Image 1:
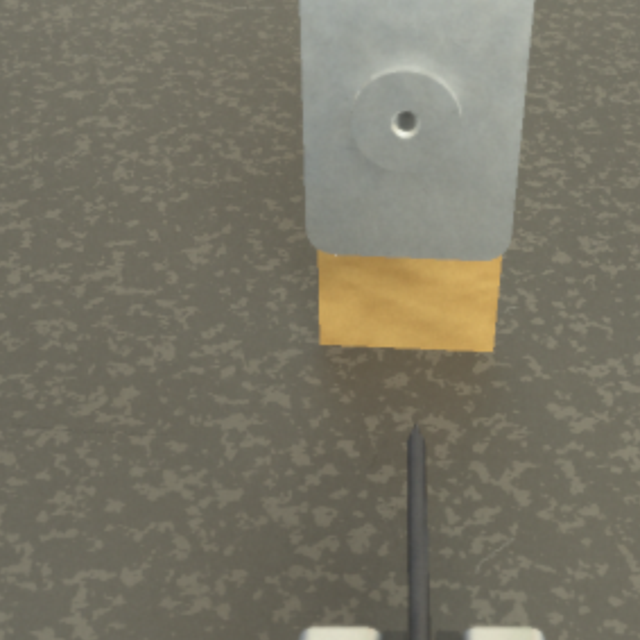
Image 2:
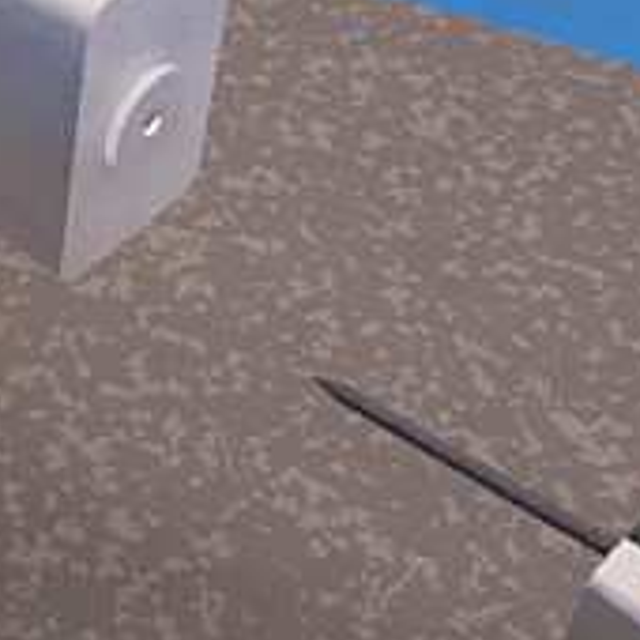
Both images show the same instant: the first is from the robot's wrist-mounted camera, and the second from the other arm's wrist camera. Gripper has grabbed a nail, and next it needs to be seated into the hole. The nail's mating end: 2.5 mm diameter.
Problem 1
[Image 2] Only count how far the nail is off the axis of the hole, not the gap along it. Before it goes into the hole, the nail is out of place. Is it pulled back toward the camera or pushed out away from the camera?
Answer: Pushed out
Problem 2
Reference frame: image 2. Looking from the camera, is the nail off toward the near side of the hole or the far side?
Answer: Far side
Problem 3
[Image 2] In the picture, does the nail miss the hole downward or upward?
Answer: It misses downward in the picture.
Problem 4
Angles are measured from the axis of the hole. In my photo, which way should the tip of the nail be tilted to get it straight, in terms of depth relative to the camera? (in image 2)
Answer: Away from the camera
